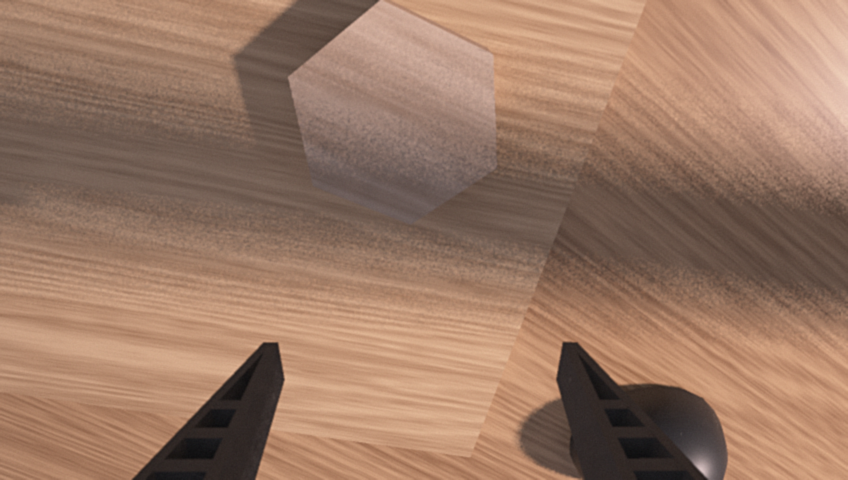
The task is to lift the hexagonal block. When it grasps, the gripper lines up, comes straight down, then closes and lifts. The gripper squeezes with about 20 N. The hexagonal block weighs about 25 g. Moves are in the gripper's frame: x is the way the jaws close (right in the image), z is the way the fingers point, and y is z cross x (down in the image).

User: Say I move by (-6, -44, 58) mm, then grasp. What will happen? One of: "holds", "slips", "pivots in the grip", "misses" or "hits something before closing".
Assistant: holds

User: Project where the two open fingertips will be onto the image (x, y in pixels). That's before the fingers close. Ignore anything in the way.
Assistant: (289, 120) and (510, 121)

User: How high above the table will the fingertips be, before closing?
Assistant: 9 mm
